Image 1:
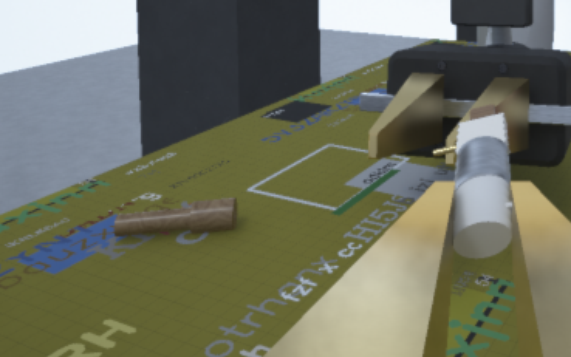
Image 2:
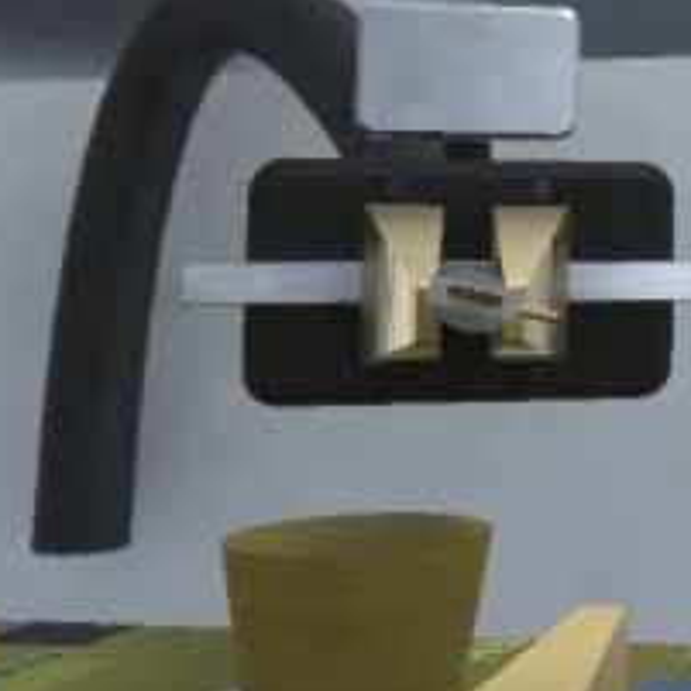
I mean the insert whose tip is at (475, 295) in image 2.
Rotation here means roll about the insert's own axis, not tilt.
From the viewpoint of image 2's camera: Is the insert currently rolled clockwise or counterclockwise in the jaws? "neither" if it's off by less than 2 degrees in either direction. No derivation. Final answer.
Clockwise

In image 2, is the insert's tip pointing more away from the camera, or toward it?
Toward

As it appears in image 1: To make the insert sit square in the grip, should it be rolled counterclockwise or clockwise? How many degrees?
Clockwise, 14 degrees
